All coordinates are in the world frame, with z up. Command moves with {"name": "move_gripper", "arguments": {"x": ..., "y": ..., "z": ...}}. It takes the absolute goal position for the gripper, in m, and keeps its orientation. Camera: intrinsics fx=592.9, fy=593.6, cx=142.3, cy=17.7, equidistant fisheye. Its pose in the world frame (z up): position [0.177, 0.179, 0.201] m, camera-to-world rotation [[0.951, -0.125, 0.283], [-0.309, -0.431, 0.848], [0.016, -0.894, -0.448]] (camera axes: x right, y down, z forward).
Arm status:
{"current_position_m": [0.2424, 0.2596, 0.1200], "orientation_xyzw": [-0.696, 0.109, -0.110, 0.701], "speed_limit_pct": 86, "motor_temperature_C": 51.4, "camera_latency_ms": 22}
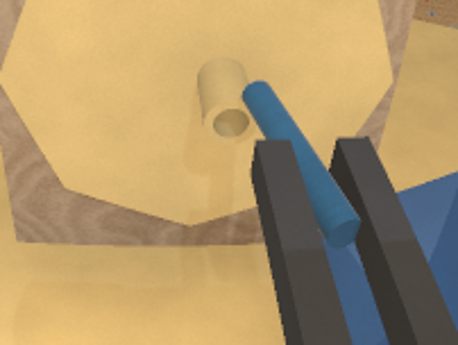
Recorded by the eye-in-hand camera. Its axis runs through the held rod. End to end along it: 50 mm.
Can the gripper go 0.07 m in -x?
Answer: {"name": "move_gripper", "arguments": {"x": 0.1724, "y": 0.2596, "z": 0.1200}}
